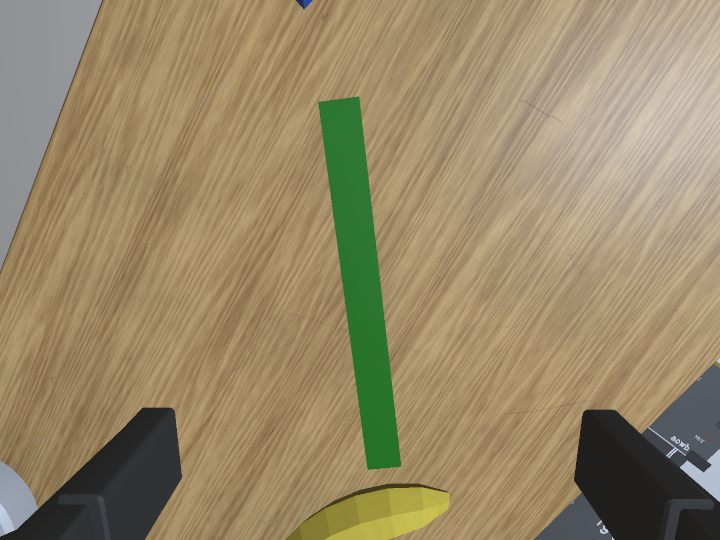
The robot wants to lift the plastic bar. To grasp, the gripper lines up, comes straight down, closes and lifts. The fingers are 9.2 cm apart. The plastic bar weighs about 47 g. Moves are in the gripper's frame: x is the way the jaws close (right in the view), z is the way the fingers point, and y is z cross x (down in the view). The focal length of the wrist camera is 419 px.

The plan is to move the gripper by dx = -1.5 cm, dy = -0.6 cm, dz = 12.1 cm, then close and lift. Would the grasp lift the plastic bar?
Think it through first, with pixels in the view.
Open fingertips: [251, 285] and [431, 285]
Their height above the table: 0.8 cm
Way in: clear.
The fingers overlap it by 0.6 cm from their tips.
Width at the pads: 2.0 cm
Once gripped, the pads press on it head-on.
Weight: about 47 g
Center of mass: [363, 298], 0.7 cm horizontally from the middle of where it's gripped
The pads can hold that.
Answer: Yes.
